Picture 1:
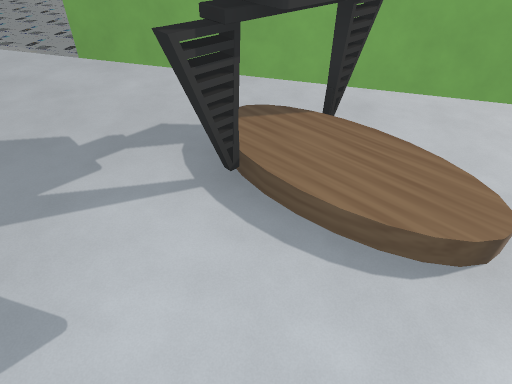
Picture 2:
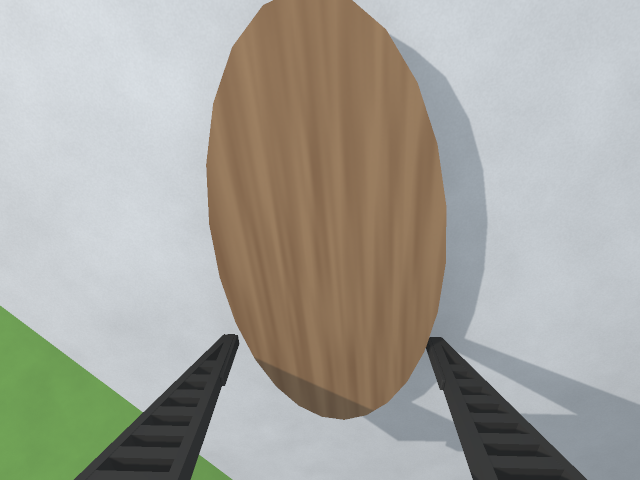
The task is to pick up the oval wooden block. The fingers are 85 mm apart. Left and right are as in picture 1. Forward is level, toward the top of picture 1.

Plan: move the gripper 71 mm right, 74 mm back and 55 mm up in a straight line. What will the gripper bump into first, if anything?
Nothing
